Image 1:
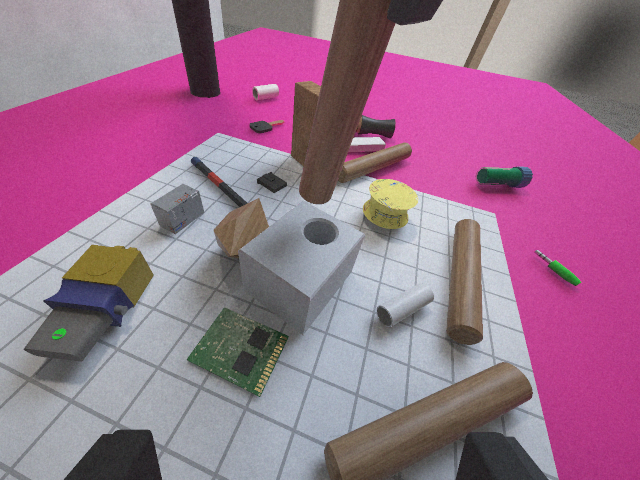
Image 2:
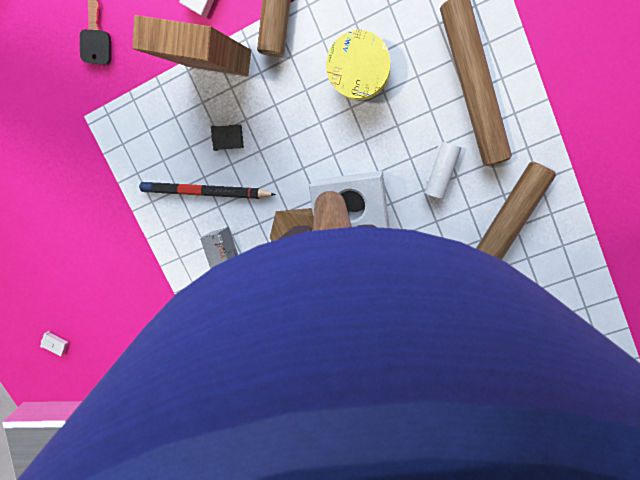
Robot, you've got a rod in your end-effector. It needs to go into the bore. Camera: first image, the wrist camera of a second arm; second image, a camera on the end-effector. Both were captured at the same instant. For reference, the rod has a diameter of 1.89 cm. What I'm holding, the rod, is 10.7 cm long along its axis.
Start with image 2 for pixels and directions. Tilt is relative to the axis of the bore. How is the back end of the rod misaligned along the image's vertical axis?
Tilted down
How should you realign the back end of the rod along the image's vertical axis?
Tilt it up
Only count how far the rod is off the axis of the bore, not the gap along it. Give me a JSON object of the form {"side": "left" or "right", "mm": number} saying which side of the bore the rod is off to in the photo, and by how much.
{"side": "left", "mm": 10.4}
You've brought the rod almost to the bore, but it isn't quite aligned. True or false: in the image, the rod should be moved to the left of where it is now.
False
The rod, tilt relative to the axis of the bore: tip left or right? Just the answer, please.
left
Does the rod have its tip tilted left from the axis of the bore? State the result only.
yes
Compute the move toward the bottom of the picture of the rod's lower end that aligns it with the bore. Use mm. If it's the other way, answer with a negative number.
3.0
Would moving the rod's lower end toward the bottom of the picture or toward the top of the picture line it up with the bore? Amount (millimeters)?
down, 3.0 mm
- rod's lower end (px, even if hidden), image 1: [314, 193]
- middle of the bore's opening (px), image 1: [320, 230]
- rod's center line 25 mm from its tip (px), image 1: [325, 158]
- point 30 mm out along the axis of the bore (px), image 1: [327, 189]
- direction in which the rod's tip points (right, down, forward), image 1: [-0.21, 0.58, 0.79]
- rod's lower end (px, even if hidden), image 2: [329, 205]
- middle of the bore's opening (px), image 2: [349, 206]
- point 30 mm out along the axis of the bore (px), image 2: [344, 213]
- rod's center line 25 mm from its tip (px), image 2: [330, 214]
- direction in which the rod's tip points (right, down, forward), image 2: [-0.01, -0.26, 0.97]
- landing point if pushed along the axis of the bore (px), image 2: [334, 201]
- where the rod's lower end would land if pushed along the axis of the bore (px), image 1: [311, 219]
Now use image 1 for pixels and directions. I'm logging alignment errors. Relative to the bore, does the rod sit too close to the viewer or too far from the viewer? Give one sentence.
It sits too far from the viewer.
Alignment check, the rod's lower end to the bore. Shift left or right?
right
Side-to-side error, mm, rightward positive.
-6.5 mm
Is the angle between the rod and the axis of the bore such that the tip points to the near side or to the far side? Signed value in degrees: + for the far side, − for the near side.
7
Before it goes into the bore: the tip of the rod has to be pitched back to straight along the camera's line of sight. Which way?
Toward the lens
